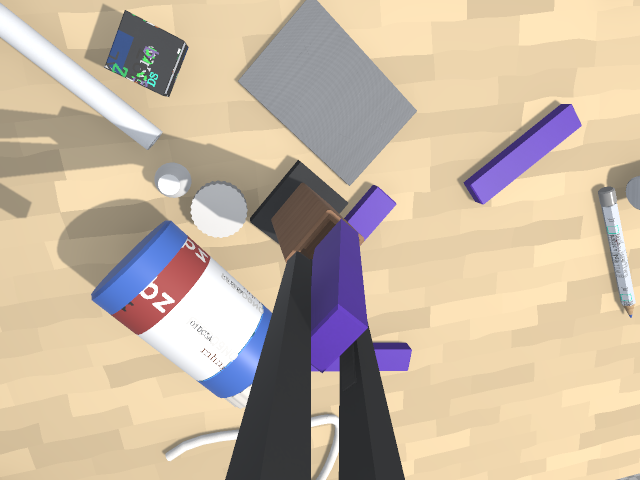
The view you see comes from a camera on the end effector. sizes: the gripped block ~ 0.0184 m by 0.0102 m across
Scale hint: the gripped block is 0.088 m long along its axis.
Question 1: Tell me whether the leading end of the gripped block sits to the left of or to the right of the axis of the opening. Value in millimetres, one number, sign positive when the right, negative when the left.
4

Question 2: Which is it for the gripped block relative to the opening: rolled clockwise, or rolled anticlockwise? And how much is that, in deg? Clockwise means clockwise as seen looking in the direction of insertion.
1 degree anticlockwise

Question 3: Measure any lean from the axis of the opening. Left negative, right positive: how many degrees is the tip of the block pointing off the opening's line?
14°

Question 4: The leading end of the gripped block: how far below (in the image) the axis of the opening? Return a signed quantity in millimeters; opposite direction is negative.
-6

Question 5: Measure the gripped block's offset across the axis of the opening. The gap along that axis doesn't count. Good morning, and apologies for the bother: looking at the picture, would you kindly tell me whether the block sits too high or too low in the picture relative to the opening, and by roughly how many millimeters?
Too high, by 6 mm

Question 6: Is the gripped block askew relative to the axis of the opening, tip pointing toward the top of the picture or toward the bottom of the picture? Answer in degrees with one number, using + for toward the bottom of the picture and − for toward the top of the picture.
-1
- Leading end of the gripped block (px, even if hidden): [336, 240]
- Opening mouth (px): [325, 250]
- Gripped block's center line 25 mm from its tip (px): [335, 258]
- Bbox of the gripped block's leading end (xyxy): [317, 220, 355, 259]
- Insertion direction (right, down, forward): [-0.19, -0.28, 0.94]
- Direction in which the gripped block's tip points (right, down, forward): [0.06, -0.30, 0.95]
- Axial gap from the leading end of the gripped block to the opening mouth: 4 mm
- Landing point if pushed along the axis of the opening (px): [334, 237]
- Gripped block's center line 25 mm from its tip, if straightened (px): [350, 257]
